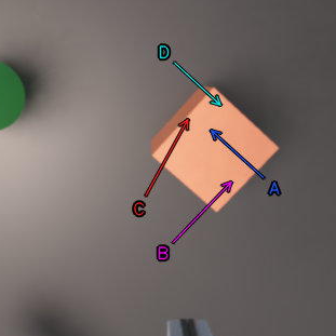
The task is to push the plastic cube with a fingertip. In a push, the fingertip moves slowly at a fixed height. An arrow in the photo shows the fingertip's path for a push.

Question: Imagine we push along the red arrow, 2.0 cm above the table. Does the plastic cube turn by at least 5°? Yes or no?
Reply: Yes
